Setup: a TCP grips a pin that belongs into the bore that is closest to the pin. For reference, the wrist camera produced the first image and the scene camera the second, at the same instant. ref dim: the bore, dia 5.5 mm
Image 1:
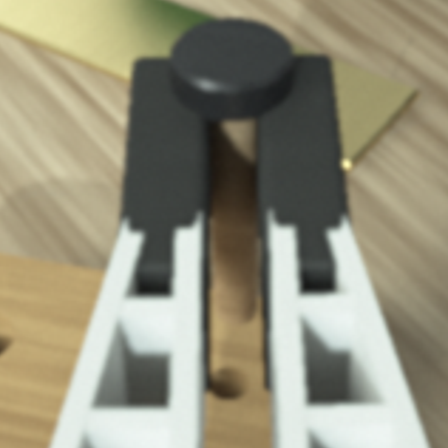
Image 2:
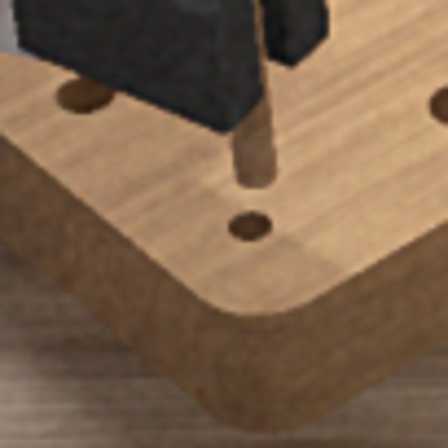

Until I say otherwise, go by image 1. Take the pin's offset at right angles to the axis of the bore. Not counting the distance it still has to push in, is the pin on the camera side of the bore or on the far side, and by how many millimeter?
On the far side, 2.7 mm.
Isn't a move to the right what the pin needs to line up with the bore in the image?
No
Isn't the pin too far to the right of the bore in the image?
Yes
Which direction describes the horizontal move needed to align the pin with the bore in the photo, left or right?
Left
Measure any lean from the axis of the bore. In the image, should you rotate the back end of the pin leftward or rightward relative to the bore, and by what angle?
Leftward, 2°
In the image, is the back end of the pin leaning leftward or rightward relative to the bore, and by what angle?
Rightward, 2°
